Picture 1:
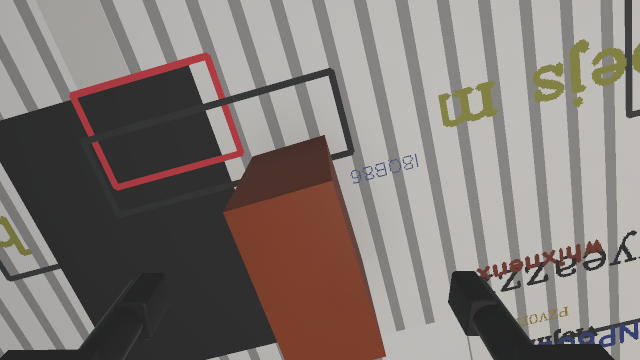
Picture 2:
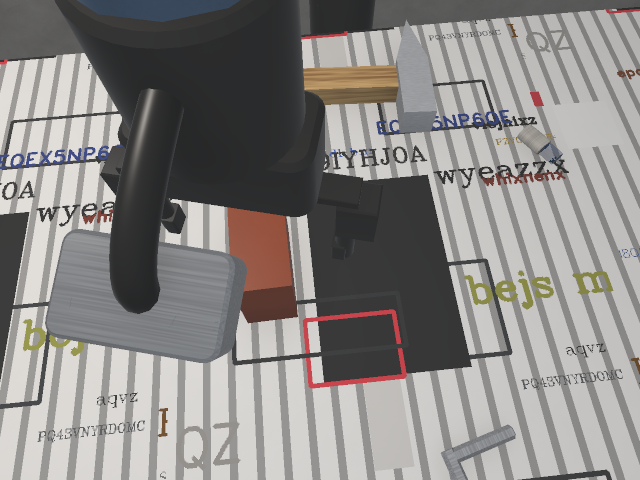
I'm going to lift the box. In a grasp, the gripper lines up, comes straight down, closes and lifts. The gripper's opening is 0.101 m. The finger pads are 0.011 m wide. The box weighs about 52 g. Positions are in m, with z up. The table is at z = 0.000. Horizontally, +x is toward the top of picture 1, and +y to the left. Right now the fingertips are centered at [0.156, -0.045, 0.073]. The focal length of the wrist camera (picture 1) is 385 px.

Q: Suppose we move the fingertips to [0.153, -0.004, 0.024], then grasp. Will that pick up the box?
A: No.

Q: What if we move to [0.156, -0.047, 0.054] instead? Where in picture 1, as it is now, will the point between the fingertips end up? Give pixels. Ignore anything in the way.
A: [314, 260]

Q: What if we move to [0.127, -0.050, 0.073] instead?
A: [323, 353]

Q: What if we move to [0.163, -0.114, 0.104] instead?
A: [555, 331]

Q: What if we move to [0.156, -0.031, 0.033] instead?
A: [279, 236]
